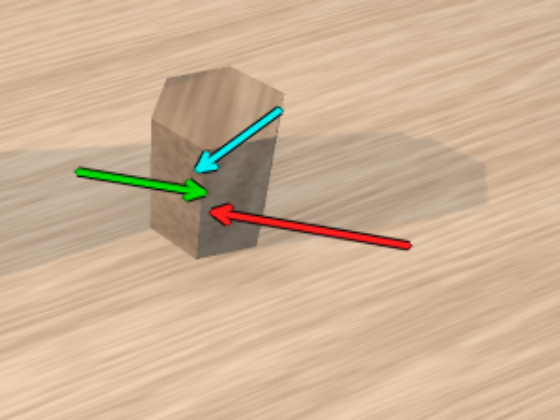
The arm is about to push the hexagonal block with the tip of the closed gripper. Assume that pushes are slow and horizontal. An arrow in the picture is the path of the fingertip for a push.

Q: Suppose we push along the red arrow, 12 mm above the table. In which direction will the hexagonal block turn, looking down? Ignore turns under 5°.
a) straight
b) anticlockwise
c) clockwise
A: c
